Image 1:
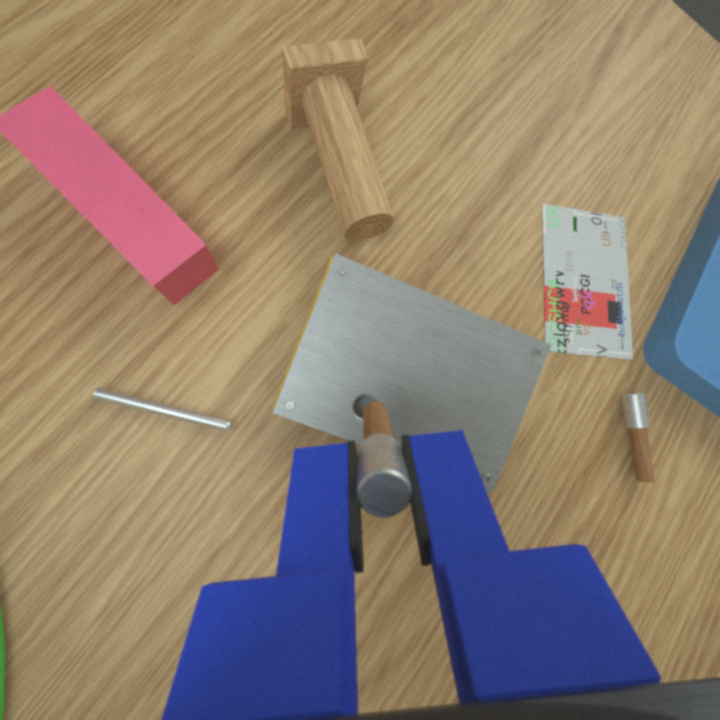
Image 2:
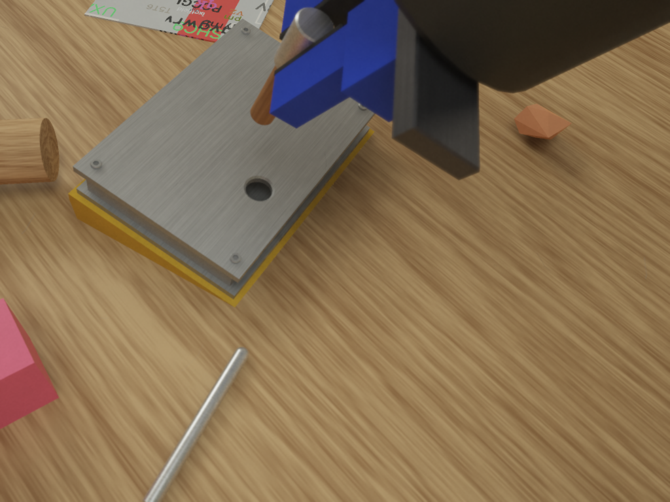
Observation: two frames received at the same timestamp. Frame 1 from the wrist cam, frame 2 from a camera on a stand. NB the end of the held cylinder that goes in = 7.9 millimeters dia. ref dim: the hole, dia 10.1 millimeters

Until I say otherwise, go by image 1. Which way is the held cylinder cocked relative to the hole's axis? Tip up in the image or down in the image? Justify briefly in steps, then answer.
Tip at (375, 412)
30 mm back along its center line: (380, 458)
If it were straight, that would be at (391, 435)
The difference has a component of 23.2 px down in the image
At about 4.15 px/mm, that's 23.2 / 4.15 = 5.6 mm
Its tail end leans asin(5.6 / 30) = 11° that way, so its tip points up in the image
So: up

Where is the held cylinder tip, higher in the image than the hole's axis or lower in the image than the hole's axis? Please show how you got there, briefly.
Tip at (375, 412), hole at (364, 407)
Gap along the axis ≈ 41.2 mm
Pushed straight in, it lands at (362, 395)
Its miss has a component of 11.9 px up in the image
Scale that way ≈ 2.34 px/mm
Offset = 11.9 / 2.34 = 5.1 mm
So: higher

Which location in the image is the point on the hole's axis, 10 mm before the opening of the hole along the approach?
(367, 411)

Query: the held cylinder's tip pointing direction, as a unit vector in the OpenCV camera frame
[-0.01, -0.24, 0.97]

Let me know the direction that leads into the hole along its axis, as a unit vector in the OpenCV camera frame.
[-0.10, -0.05, 0.99]

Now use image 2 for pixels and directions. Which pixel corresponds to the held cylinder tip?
(261, 114)

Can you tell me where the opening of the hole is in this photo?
(259, 188)

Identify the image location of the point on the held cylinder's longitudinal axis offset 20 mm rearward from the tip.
(283, 79)

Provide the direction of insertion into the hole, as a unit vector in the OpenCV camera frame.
[-0.24, 0.47, 0.85]

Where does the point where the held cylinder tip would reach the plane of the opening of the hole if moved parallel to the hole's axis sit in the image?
(245, 186)

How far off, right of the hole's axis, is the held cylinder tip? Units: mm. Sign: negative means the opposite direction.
-5.1

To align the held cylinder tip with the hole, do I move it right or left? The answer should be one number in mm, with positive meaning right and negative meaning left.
+5.1
